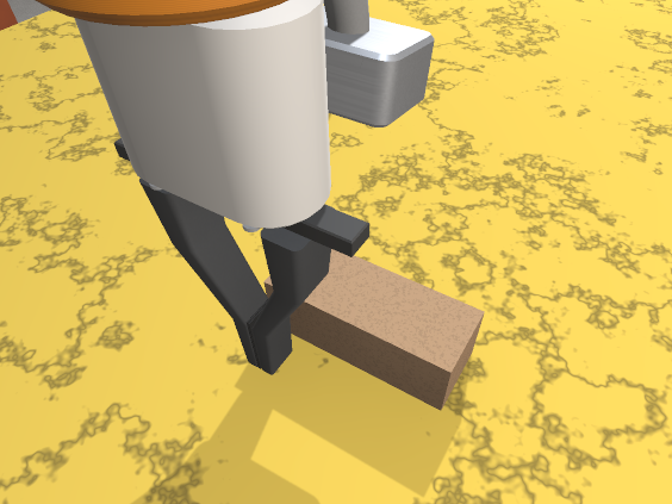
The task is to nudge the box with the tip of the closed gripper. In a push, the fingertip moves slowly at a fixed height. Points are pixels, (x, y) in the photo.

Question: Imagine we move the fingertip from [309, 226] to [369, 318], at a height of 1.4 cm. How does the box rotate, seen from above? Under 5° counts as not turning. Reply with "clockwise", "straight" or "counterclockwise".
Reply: counterclockwise
